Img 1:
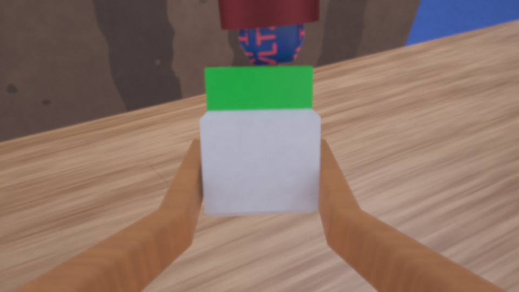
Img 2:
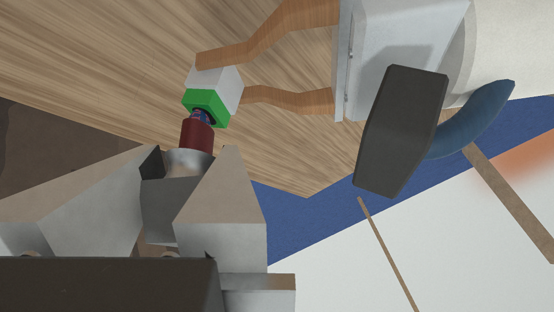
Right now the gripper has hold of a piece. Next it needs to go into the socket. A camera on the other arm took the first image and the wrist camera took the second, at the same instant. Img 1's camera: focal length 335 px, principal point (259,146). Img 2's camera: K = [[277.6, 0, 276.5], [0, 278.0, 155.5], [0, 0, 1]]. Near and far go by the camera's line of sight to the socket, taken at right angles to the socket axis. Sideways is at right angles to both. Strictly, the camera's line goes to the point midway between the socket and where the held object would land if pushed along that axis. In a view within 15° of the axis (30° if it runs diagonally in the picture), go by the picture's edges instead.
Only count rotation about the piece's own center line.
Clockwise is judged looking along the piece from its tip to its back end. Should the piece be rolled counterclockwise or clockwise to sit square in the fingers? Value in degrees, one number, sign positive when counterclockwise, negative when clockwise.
15
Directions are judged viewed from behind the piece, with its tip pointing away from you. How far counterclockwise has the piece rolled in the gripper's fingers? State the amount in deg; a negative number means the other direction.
15
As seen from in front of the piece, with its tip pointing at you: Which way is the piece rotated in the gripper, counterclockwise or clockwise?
Clockwise
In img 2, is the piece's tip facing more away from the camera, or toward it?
Away
